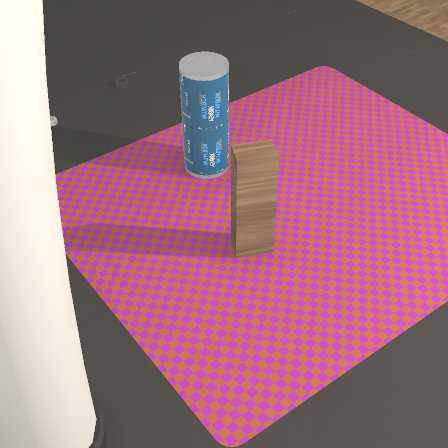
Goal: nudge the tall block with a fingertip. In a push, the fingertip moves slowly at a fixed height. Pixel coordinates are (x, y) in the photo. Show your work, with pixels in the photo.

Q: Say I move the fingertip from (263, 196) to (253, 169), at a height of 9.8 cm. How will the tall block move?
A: Center of mass: (253, 201)
The push is 9.8 cm up, and the edge of the base is 1.3 cm past the center of mass.
Tipping takes table friction over about 0.1, and most tables have more.
Answer: It starts to tip over.
